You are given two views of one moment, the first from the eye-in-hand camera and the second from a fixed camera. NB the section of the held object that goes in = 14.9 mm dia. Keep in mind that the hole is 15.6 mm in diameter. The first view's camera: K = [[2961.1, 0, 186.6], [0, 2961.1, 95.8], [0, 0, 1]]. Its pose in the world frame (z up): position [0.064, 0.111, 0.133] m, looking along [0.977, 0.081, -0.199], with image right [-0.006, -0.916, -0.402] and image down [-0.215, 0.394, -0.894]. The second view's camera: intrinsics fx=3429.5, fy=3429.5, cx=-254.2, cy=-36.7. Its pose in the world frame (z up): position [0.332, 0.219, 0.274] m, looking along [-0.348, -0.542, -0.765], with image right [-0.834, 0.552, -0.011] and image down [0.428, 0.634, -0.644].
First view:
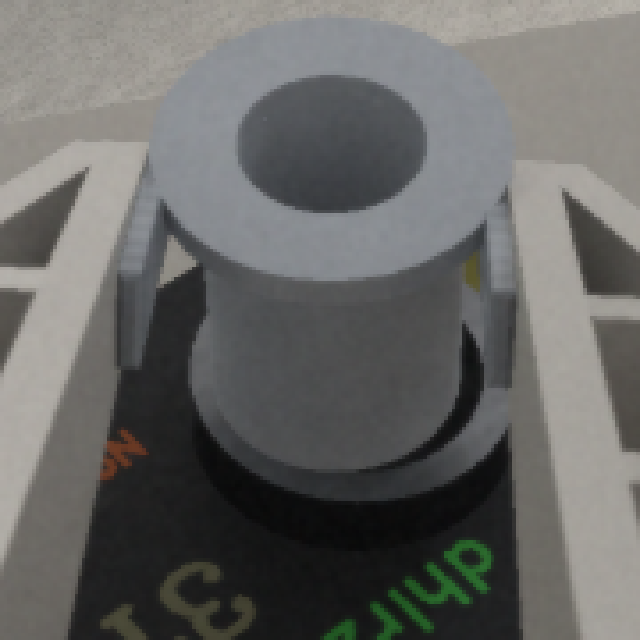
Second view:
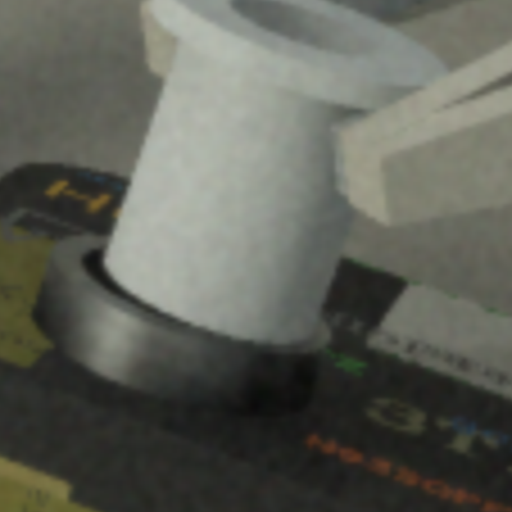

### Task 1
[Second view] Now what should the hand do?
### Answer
Shift the held object 1.2 mm to the left. Then push it straight in.
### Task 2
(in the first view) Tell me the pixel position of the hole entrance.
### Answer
(354, 369)
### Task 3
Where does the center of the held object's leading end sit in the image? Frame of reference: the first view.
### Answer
(335, 372)
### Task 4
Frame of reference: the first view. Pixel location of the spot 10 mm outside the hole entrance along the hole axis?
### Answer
(359, 258)
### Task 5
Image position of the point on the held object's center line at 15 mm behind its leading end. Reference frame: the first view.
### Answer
(332, 203)
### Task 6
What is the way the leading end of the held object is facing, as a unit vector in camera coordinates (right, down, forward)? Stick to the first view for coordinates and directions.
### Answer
[0.05, 0.70, 0.71]
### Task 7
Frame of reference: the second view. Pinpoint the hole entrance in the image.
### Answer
(190, 292)
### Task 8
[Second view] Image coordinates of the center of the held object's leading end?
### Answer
(208, 293)
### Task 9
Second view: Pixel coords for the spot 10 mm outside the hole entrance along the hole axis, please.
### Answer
(233, 157)
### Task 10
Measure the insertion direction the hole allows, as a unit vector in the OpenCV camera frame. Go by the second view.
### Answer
[-0.26, 0.94, 0.23]
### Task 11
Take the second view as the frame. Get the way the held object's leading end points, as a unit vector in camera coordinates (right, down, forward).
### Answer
[-0.29, 0.92, 0.25]
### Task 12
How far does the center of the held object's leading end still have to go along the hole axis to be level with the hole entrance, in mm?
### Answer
0.4 mm
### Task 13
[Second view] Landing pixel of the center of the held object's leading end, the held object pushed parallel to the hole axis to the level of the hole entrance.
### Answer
(206, 299)
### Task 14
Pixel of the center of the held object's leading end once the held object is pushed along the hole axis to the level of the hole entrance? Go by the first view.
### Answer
(335, 376)
